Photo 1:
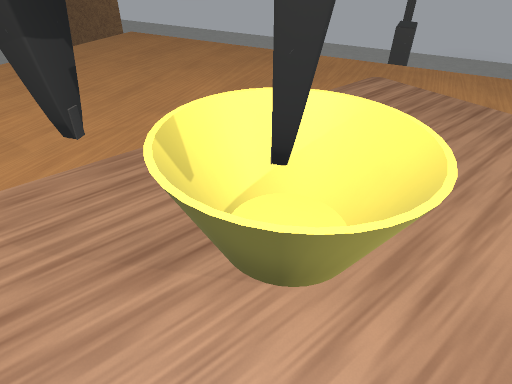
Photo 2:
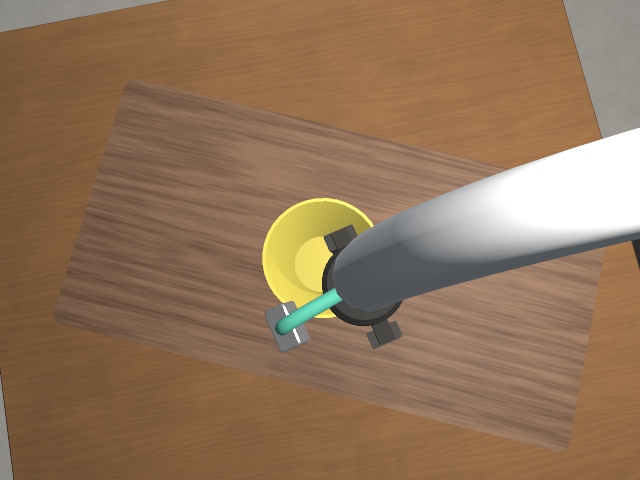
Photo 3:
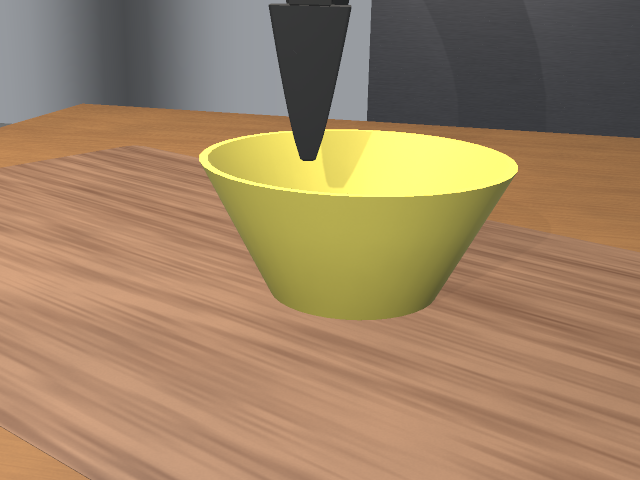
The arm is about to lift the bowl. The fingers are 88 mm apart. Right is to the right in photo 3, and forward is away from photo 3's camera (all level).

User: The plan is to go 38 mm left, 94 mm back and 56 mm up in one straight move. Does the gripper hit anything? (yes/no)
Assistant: no
